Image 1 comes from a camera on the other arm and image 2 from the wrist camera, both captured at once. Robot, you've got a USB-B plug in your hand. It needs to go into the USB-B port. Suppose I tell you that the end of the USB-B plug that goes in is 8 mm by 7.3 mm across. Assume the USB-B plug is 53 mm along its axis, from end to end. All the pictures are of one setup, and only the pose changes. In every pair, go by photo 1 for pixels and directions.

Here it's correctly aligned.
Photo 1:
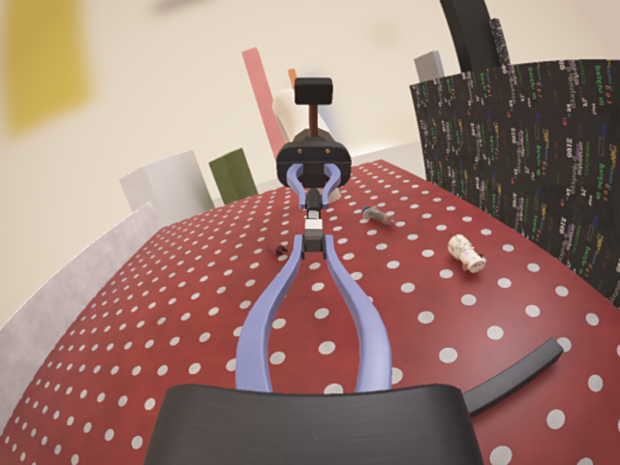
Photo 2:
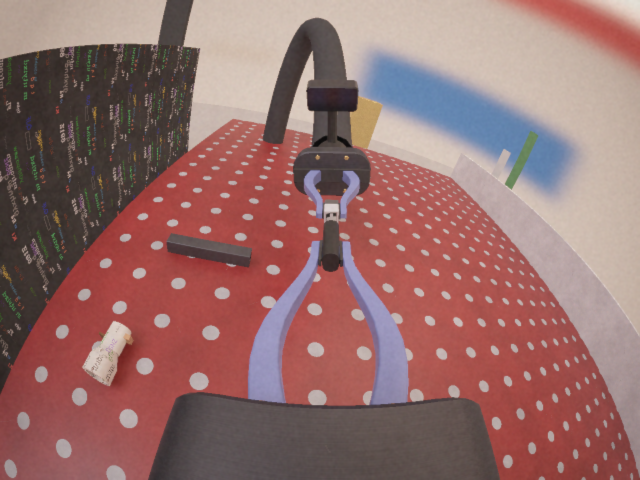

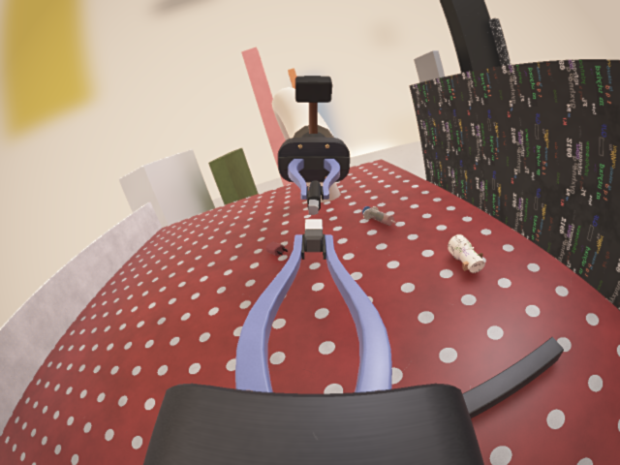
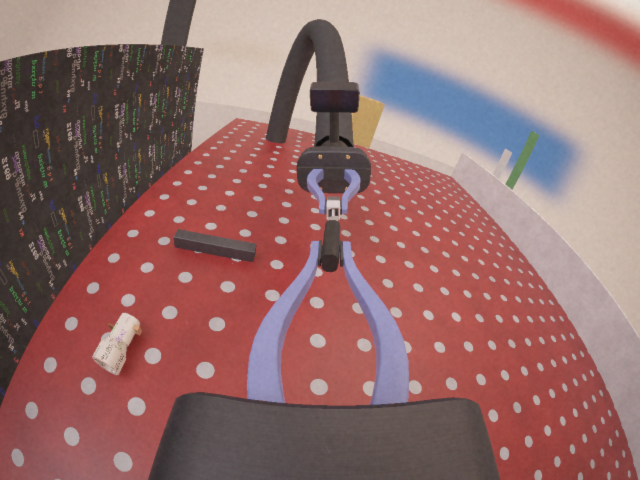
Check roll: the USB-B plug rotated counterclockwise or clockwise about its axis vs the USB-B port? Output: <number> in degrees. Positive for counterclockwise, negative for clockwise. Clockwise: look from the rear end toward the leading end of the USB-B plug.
0
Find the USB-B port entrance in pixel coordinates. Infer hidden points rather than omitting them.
(313, 226)
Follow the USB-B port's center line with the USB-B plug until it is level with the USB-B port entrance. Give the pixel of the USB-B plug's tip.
(313, 222)

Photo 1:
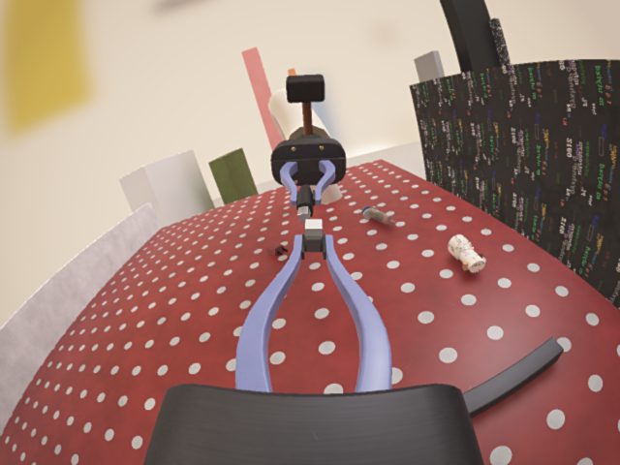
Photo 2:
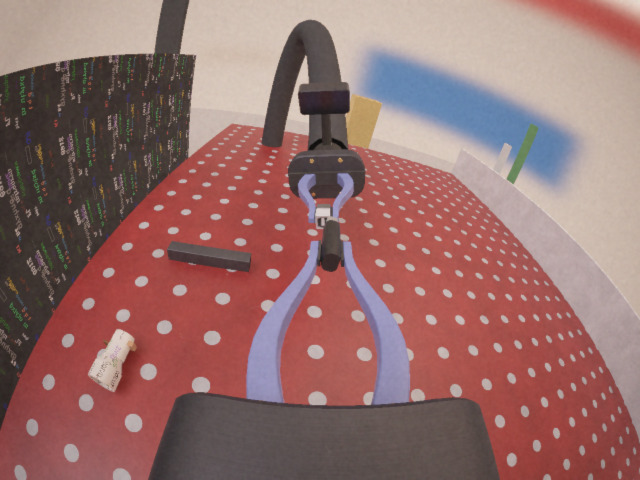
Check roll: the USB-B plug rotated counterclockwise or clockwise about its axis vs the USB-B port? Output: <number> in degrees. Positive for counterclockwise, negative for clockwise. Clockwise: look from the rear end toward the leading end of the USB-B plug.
-18
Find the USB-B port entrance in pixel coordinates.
(313, 226)
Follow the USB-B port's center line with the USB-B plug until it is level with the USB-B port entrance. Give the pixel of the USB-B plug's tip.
(304, 222)

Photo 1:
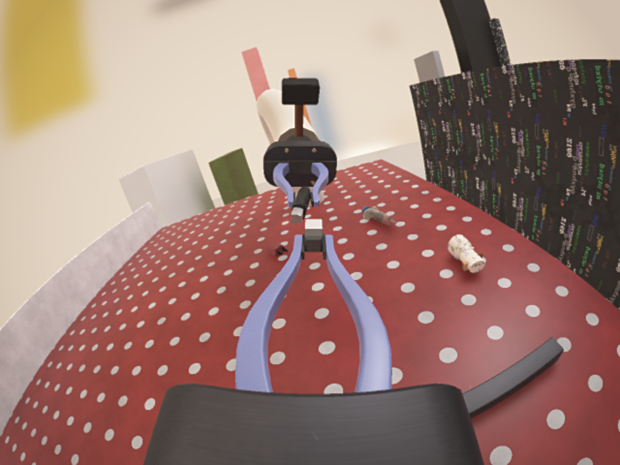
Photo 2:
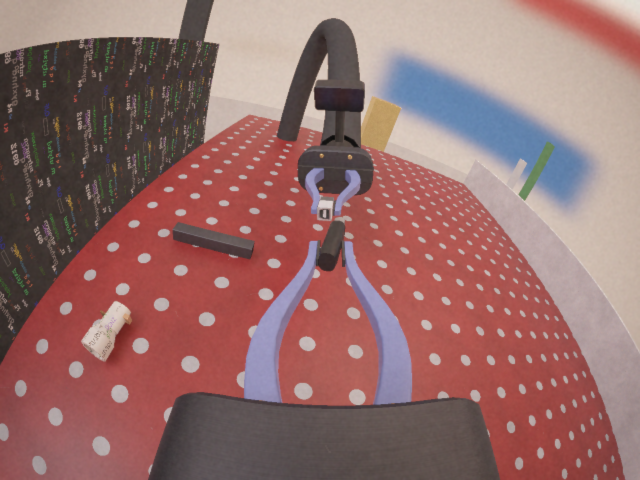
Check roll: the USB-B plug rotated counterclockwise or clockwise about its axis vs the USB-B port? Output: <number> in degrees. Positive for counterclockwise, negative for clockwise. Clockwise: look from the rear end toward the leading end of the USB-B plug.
1
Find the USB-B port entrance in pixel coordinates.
(313, 226)
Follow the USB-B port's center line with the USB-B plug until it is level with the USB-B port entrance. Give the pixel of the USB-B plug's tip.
(295, 226)
